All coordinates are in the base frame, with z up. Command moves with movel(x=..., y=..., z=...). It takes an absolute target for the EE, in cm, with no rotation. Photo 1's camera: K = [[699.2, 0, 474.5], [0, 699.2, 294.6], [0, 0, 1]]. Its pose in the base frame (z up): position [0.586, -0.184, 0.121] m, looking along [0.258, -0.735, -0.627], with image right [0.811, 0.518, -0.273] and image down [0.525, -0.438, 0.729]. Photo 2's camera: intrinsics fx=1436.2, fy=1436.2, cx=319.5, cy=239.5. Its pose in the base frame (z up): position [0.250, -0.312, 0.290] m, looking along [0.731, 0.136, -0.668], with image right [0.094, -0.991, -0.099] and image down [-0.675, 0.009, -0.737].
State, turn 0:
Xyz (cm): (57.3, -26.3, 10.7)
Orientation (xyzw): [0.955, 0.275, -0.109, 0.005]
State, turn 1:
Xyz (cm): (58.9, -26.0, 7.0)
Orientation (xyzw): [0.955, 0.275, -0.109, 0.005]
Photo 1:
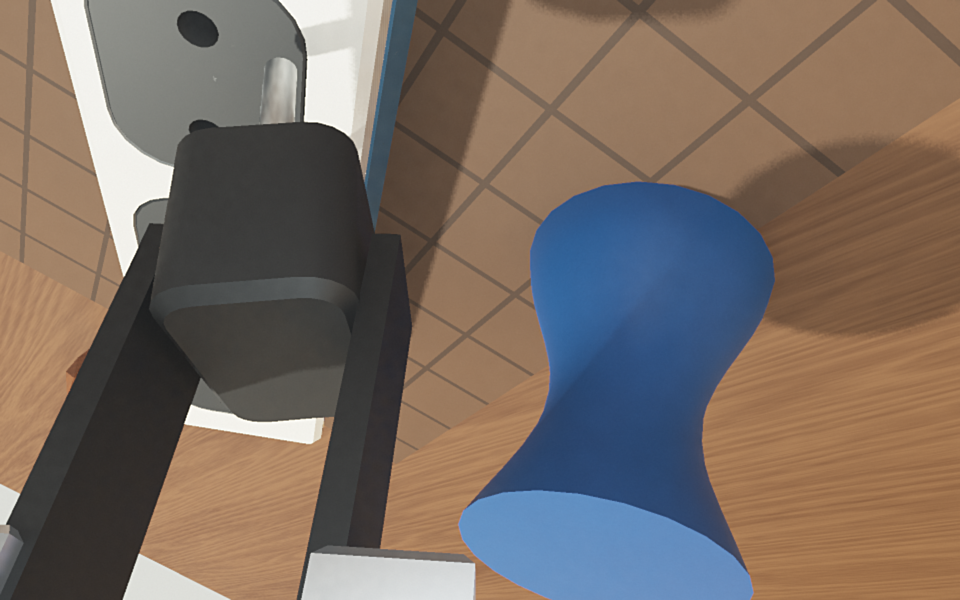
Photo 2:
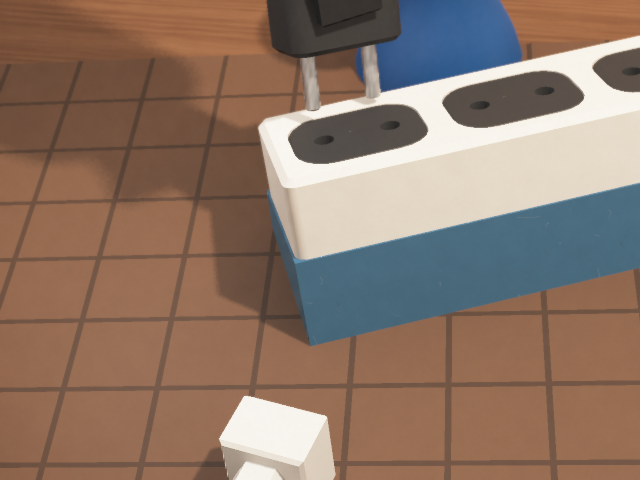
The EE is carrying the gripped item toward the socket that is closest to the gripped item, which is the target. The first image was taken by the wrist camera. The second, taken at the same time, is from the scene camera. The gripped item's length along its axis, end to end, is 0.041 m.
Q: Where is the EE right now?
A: (58.9, -26.0, 7.0)

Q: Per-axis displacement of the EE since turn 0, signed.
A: (1.6, 0.3, -3.7)

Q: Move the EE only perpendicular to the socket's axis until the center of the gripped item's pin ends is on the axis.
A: movel(x=57.6, y=-26.5, z=7.3)

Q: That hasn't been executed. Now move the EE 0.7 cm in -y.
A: movel(x=58.9, y=-26.7, z=7.0)
